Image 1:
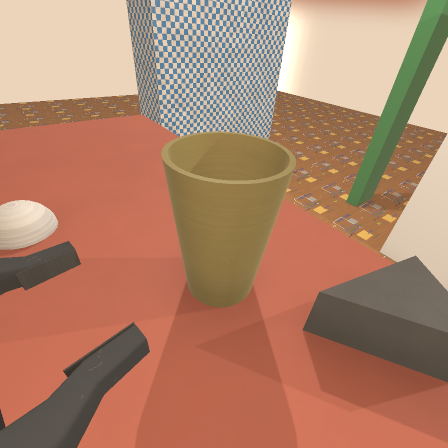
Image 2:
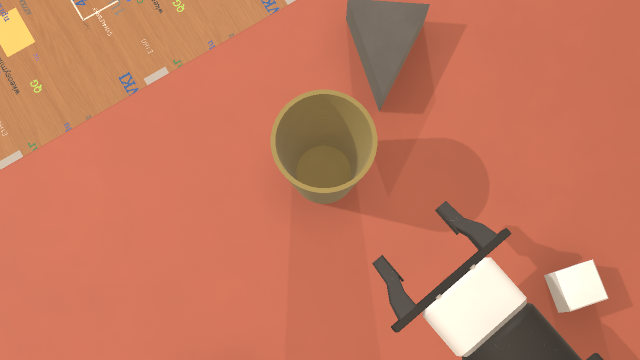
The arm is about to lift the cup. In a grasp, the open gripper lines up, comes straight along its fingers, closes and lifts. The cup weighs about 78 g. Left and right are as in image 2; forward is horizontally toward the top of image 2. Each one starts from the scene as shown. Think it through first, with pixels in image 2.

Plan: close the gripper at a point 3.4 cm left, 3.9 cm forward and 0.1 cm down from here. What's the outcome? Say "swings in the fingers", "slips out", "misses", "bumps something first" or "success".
Open fingertips: (336, 204) and (390, 160)
Their height above the table: 7.1 cm
Way in: clear.
Between the pads: nothing. They close 0.2 cm short of it.
Answer: misses

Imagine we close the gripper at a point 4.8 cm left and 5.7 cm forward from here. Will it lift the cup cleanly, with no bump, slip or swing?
Open fingertips: (318, 181) and (372, 137)
Their height above the table: 7.3 cm
Way in: a finger hits the cup at (330, 195).
Answer: No
